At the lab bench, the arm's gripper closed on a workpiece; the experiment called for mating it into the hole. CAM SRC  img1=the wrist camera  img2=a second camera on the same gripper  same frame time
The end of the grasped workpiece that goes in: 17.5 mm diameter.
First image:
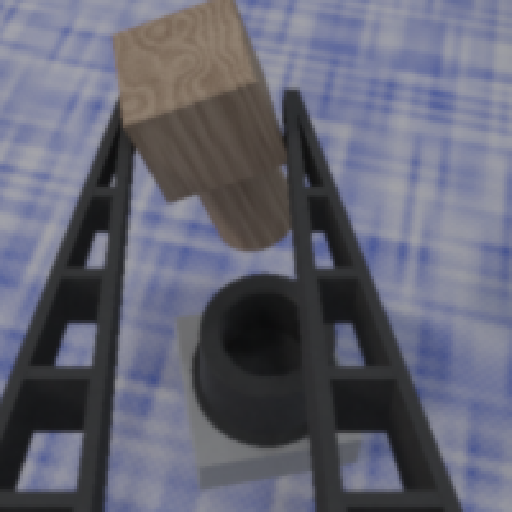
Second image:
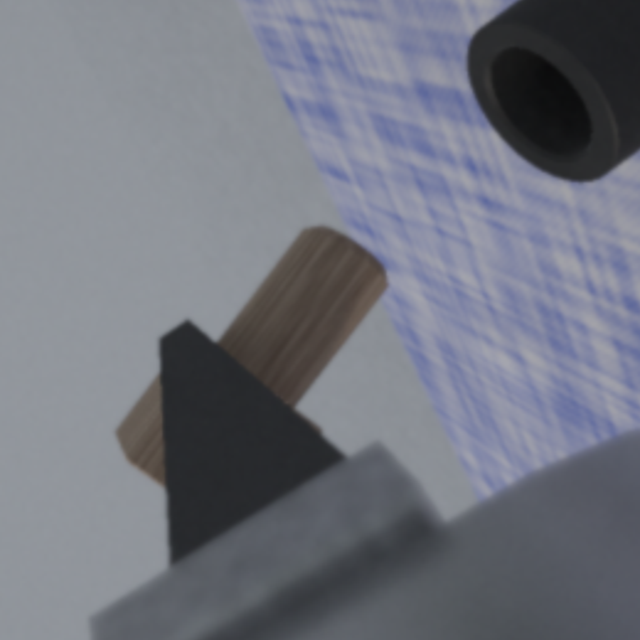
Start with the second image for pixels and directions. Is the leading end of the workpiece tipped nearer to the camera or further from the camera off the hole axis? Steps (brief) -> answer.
If it were straight, the workpiece would be seen about 73° from end-on
It's seen about 79° from end-on
Its back end leans 79 - 73 = 6° further from the camera, so its leading end points nearer to the camera
So: Nearer
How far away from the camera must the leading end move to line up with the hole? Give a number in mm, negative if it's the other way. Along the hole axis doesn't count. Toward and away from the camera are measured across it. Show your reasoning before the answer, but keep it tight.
The second image: leading end at (352, 248), hole at (535, 105)
The first image: leading end at (258, 220), hole at (267, 331)
Let g be the gap along the axis, d the offset away from the second image's camera, and s the offset downward in the second image
s ≈ 1.3 mm
In the second image it looks 34.6 mm out along the axis: 0.88 g + 0.48 d = 34.6
In the first image it looks 21.9 mm out along the axis: 0.49 g + 0.78 d - 0.39 s = 21.9
Solving: g = 36.0 mm, d = 6.1 mm
So: -6.1
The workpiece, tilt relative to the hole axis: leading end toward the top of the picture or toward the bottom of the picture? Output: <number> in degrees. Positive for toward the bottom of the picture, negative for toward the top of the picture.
-17
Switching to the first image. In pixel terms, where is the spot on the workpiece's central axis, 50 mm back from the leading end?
(182, 61)
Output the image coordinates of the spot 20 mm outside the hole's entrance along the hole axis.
(271, 284)
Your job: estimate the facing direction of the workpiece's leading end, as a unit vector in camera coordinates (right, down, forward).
[0.30, 0.68, 0.67]
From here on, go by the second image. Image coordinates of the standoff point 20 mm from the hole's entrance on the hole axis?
(436, 177)
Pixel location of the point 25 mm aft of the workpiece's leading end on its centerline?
(263, 364)
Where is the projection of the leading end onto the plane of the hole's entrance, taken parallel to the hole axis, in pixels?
(525, 122)
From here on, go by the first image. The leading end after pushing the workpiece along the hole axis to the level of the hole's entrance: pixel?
(253, 312)
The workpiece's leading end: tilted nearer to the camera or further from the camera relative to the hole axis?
Further
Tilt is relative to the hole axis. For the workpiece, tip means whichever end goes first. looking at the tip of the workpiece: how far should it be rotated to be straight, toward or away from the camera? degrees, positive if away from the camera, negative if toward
-3°
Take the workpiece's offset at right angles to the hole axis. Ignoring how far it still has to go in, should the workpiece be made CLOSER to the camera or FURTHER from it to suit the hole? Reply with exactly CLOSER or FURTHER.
CLOSER
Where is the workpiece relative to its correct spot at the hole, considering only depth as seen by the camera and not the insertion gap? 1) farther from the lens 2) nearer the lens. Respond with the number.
1
